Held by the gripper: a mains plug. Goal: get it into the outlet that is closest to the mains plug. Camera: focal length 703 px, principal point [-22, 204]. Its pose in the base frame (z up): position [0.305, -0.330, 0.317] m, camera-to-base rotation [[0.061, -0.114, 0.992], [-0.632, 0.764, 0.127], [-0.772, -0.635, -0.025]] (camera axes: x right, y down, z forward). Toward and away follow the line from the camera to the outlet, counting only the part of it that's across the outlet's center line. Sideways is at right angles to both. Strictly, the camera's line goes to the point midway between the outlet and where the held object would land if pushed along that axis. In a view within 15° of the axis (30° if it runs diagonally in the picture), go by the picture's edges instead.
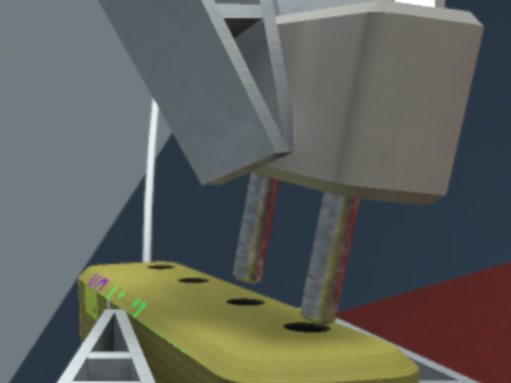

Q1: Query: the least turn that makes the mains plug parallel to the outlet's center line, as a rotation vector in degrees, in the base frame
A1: [-10, 3, 4]

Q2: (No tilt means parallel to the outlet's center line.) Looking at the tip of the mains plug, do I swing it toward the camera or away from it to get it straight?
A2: Toward

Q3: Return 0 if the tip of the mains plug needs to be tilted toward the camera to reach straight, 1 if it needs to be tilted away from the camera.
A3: 0

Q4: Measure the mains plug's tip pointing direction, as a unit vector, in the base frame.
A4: [0.04, 0.84, -0.54]

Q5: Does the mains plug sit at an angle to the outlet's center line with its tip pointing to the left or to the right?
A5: Left

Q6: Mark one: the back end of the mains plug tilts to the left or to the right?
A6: right

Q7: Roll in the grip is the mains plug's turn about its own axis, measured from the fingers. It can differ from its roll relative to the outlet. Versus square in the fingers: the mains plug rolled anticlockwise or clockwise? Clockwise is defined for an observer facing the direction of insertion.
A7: Clockwise

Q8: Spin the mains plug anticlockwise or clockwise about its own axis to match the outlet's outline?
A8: Clockwise

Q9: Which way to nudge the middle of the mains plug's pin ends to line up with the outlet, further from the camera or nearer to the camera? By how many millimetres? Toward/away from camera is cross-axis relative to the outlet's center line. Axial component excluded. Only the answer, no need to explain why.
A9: 7 mm further

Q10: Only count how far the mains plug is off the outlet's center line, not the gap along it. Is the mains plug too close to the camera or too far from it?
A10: Too close

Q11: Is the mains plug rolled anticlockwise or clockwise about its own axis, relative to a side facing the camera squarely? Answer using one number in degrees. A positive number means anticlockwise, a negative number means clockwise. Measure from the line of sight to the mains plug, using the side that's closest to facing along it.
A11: +33

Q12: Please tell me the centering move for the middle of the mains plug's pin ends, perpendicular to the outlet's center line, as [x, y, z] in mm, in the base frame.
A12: [6.7, -0.7, -1.3]
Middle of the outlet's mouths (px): [273, 313]
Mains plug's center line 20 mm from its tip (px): [304, 164]
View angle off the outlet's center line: 78°
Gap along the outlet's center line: 4 mm
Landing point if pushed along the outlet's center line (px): [279, 323]
